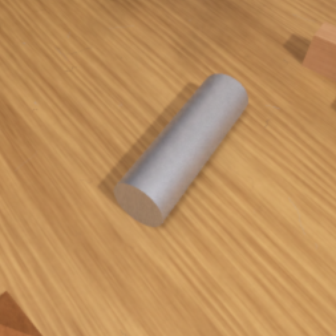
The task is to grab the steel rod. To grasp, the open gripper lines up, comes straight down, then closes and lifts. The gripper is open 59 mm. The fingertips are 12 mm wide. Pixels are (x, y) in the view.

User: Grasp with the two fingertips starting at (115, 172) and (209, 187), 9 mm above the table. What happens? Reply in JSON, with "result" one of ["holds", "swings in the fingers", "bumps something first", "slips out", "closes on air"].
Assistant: {"result": "swings in the fingers"}
